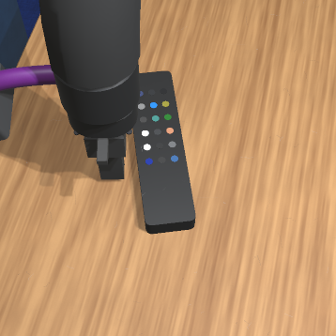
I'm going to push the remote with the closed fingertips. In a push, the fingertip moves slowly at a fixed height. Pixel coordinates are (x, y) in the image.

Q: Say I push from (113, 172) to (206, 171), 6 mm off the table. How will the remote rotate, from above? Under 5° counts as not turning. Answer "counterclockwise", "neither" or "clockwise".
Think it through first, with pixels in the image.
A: In the image, it goes mostly right.
The center of mass is at (159, 147).
The push's line passes below the center of mass.
Pushing right, below the center of mass, turns it counterclockwise.
Answer: counterclockwise
